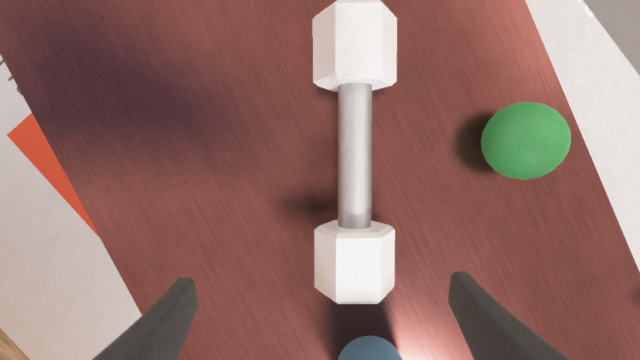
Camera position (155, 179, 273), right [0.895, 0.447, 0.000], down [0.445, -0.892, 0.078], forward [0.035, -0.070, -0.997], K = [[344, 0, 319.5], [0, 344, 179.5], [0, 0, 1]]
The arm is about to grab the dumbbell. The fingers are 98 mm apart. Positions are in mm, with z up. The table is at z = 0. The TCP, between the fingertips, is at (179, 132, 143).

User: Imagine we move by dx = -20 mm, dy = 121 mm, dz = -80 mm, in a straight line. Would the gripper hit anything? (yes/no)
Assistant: no

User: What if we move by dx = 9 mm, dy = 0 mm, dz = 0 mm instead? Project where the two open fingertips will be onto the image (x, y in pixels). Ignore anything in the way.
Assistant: (218, 303) and (470, 297)

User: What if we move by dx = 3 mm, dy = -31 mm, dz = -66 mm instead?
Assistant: (219, 295) and (386, 292)

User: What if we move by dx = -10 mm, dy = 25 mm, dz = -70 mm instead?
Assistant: (241, 200) and (409, 196)

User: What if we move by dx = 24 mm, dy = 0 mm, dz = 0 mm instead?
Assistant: (252, 319) and (504, 314)
